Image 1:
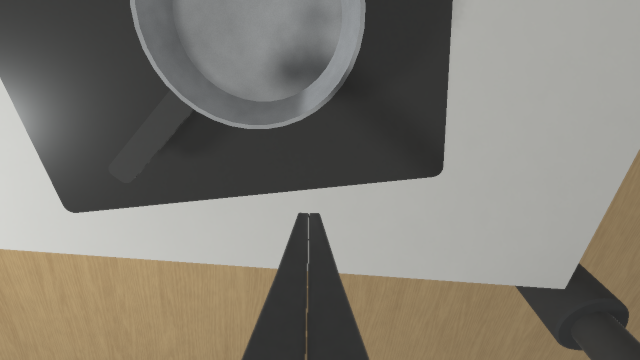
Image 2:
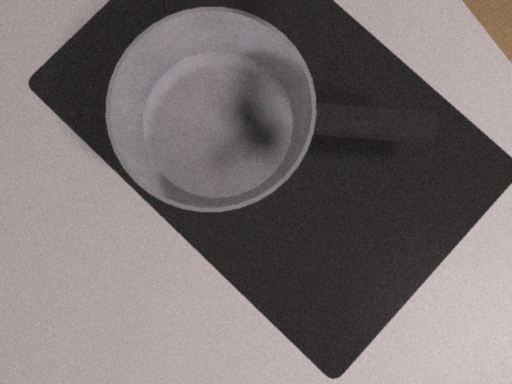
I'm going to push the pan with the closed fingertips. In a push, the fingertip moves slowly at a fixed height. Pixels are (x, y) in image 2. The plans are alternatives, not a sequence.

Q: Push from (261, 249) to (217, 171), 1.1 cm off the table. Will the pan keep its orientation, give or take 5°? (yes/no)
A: no

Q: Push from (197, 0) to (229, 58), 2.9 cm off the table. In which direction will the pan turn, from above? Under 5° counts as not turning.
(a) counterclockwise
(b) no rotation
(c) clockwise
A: c

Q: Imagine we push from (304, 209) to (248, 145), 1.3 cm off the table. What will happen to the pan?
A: It slides along with almost no turn.
